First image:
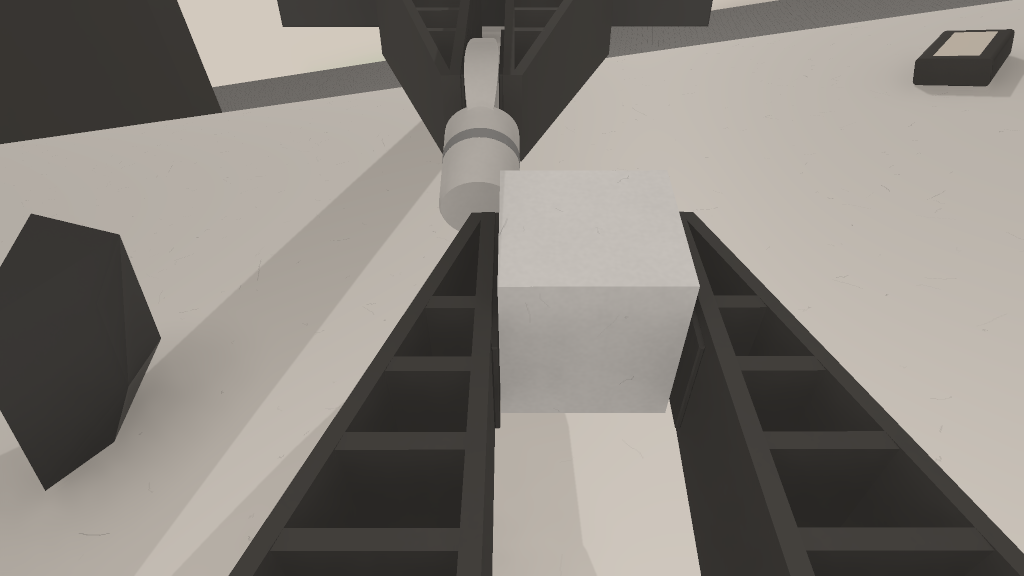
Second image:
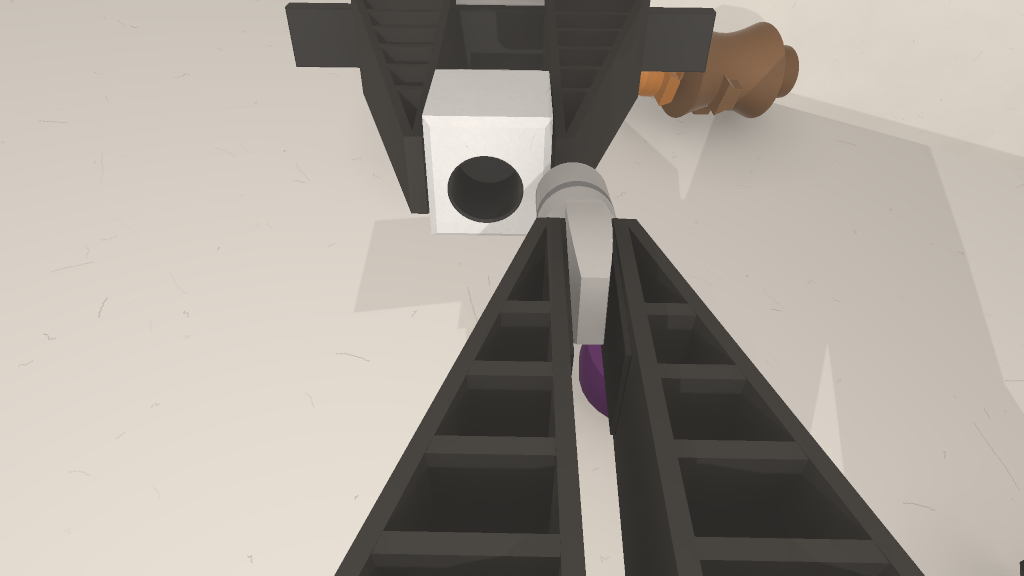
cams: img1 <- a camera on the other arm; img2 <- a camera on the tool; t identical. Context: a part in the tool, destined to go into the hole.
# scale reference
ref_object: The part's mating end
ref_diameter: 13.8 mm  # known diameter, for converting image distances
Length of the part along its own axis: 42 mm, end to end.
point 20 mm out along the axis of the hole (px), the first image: (572, 170)
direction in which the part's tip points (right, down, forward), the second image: [0.01, -0.50, 0.87]

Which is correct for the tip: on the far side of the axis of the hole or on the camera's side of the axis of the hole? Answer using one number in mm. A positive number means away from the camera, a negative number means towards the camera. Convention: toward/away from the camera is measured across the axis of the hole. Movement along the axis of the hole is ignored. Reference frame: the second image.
-1.7

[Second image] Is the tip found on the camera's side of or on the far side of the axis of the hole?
camera's side
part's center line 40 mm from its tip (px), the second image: (591, 303)
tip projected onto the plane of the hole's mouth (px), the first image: (478, 230)
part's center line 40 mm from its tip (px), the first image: (484, 67)
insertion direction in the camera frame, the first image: [0.00, 0.71, -0.71]
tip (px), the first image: (479, 210)
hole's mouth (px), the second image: (485, 190)
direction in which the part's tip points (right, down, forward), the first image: [0.00, 0.80, -0.60]

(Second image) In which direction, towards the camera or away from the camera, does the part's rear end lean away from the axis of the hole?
towards
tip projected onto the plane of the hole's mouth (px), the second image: (569, 181)
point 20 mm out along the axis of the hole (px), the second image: (480, 247)
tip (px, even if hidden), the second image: (571, 195)
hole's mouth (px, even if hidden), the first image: (579, 240)

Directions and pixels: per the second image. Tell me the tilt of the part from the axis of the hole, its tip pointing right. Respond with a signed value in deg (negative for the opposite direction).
0
